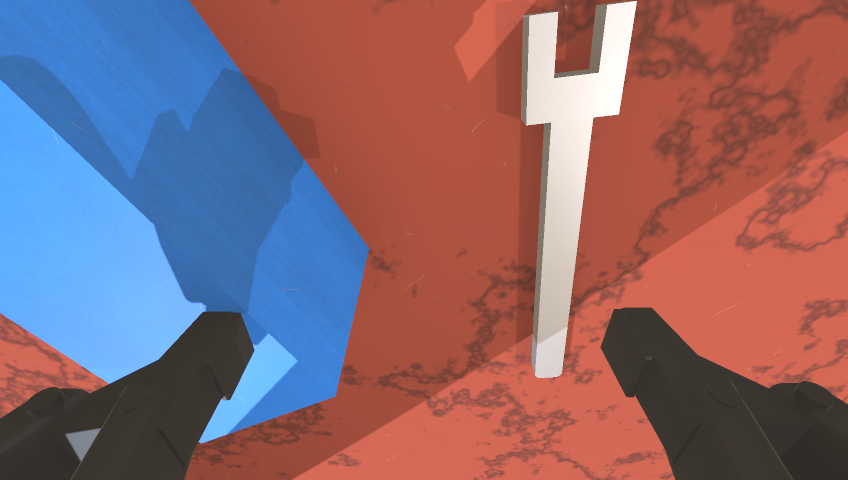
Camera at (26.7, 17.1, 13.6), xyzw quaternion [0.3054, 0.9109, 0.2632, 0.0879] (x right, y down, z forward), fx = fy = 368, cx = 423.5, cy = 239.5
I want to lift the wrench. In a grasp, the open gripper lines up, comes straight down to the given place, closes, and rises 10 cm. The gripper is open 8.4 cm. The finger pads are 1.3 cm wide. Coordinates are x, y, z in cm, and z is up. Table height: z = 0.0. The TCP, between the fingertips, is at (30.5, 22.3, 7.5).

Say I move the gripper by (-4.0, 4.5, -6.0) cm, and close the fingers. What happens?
The fingers miss it, and close on air.

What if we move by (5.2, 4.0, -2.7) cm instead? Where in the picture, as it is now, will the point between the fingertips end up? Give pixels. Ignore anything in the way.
(380, 395)

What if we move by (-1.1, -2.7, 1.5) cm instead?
(377, 272)

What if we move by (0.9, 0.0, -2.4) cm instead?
(403, 282)
